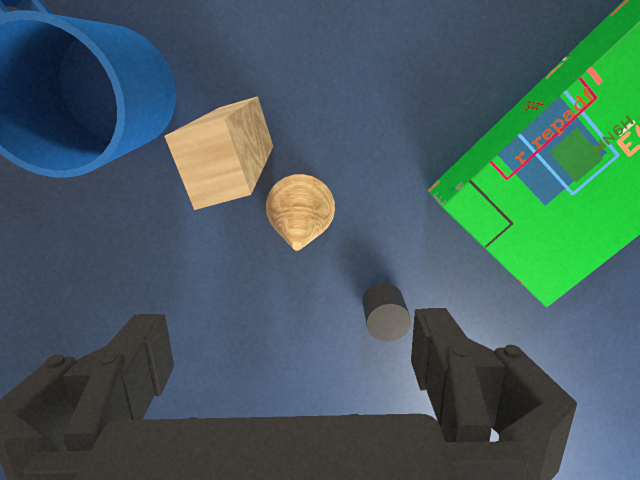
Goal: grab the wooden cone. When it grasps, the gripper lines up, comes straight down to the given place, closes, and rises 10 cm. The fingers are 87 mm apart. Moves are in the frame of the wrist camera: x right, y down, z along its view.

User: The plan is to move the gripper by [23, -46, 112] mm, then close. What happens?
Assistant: It's held firmly, and lifts cleanly.

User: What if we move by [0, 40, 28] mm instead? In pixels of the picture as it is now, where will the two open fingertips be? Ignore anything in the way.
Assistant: [192, 420] and [398, 416]
